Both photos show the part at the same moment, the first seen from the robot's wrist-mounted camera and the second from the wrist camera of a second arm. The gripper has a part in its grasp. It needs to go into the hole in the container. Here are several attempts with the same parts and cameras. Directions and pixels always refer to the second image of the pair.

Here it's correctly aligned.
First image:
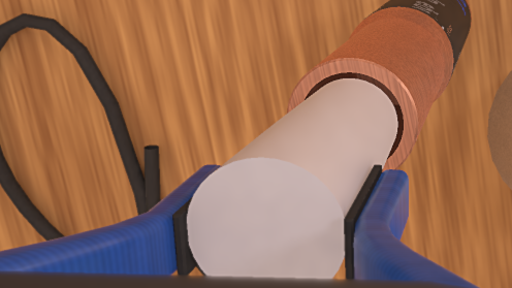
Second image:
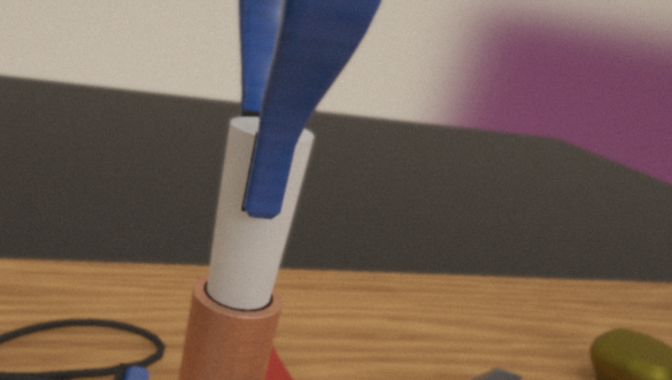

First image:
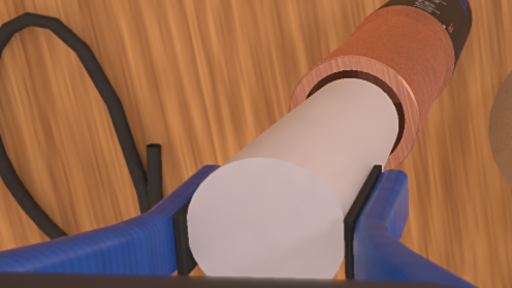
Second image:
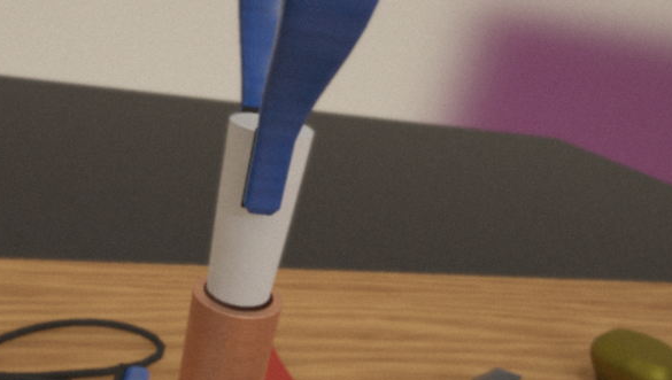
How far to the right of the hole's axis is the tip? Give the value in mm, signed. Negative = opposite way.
-0.3

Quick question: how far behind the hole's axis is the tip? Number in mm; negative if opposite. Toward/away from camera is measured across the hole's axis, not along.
-0.1
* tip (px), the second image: [238, 289]
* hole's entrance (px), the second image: [238, 292]

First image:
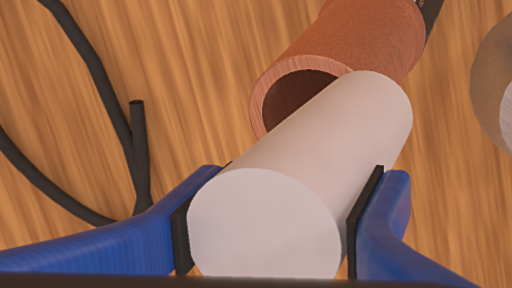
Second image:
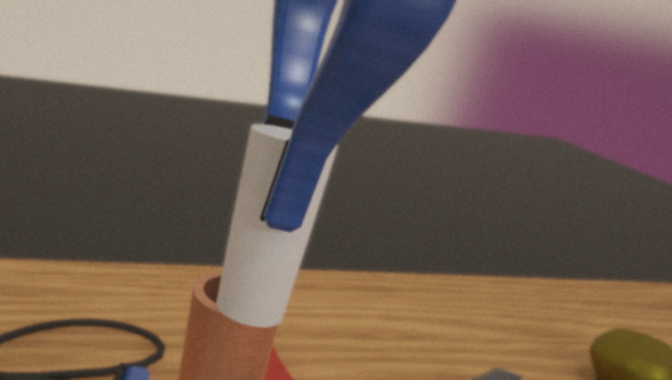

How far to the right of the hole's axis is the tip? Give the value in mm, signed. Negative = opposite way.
3.8

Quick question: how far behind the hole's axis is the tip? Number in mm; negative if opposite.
-9.9
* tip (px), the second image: [249, 310]
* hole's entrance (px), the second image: [238, 292]

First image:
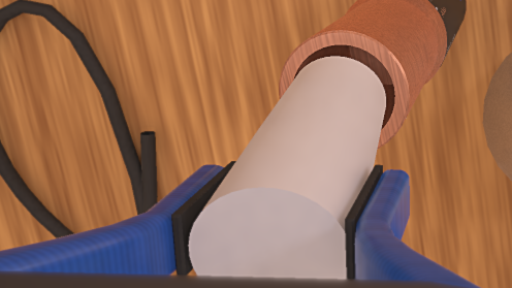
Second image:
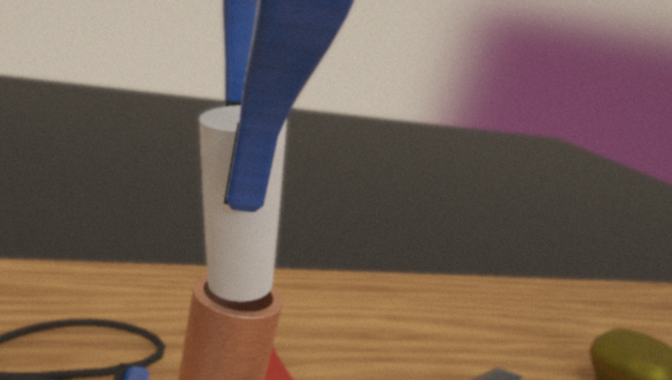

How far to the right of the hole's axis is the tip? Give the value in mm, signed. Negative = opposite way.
0.0

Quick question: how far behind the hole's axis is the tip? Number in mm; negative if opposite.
0.1
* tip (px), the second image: [240, 283]
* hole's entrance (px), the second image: [238, 292]
